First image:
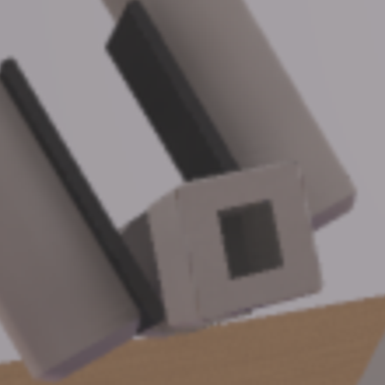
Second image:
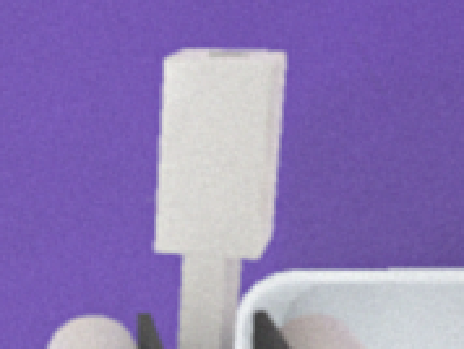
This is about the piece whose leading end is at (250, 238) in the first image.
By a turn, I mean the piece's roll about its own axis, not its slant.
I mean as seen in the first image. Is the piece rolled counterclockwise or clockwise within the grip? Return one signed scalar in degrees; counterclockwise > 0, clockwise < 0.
-18

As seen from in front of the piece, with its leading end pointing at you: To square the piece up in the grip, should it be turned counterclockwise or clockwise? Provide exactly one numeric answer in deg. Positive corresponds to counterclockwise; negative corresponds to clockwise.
18

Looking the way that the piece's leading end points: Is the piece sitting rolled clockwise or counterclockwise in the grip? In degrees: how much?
Counterclockwise, 18°
